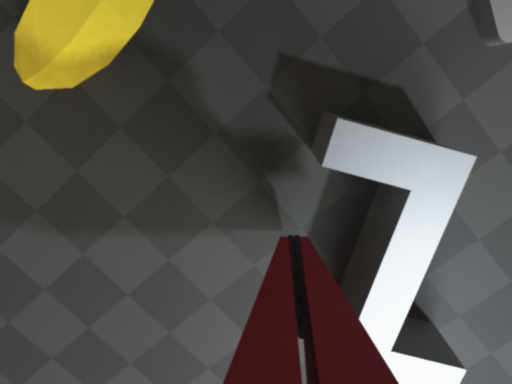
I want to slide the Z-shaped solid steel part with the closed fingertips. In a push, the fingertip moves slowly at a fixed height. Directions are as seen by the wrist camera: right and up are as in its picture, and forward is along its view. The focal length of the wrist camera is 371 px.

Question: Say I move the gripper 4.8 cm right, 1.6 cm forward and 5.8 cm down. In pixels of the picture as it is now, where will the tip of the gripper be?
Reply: (393, 368)

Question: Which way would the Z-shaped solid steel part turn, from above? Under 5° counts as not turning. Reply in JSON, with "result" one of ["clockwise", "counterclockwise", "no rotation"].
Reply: {"result": "counterclockwise"}

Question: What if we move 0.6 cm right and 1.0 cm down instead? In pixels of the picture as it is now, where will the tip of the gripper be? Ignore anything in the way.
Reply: (306, 271)

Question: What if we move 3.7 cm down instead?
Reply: (292, 336)
